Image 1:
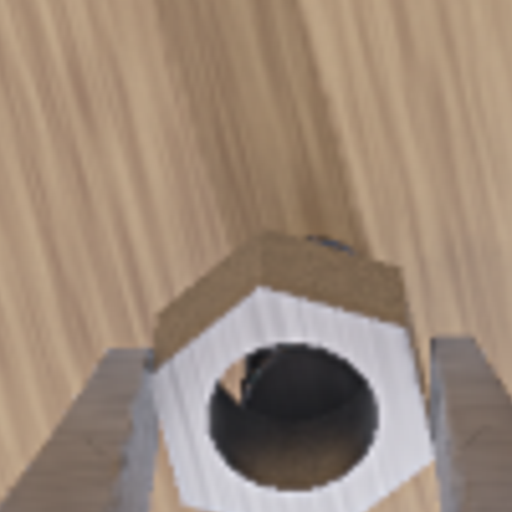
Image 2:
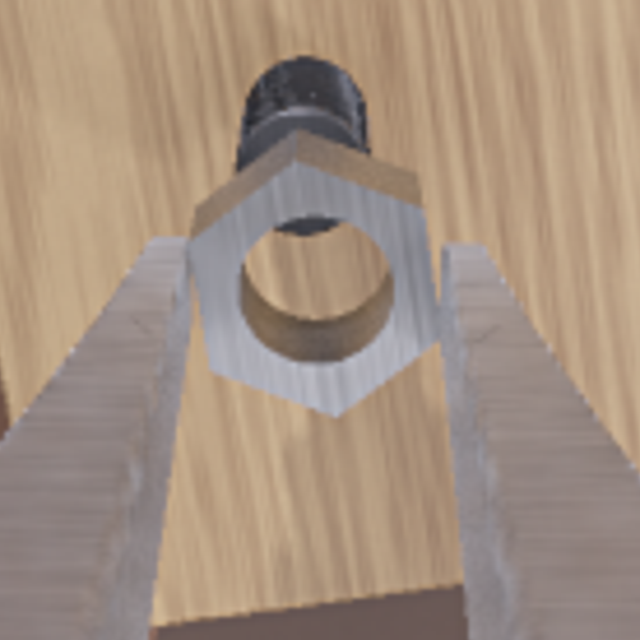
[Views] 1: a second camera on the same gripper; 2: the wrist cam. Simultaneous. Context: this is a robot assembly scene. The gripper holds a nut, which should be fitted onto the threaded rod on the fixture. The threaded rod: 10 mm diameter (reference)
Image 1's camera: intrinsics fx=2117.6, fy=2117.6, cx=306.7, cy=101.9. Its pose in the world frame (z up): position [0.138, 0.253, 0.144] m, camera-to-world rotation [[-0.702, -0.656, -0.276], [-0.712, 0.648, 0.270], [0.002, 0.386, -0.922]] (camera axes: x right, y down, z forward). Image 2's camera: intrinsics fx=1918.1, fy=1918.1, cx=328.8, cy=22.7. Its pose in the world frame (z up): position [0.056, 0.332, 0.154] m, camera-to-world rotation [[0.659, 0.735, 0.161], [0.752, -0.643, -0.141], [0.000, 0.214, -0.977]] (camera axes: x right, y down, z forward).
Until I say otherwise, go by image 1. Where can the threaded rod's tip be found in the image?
(313, 411)
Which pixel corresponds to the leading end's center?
(293, 350)
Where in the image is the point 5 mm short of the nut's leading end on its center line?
(293, 389)
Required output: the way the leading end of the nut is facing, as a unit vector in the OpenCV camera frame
[0.00, -0.39, 0.92]
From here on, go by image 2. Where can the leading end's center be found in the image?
(317, 249)
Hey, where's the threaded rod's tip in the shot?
(302, 173)
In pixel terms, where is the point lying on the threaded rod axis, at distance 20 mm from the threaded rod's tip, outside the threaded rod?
(298, 267)
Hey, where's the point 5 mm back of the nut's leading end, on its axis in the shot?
(316, 273)
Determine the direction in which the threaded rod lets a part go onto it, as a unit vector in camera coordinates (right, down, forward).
[0.00, -0.21, 0.98]
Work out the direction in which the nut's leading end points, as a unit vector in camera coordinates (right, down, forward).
[0.00, -0.21, 0.98]
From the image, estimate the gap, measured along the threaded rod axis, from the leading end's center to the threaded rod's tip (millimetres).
1
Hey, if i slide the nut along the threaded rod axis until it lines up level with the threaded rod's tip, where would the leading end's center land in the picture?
(317, 244)
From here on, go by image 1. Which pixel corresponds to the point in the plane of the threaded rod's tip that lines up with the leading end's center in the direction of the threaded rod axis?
(293, 341)
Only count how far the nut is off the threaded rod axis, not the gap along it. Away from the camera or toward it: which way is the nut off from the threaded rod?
toward
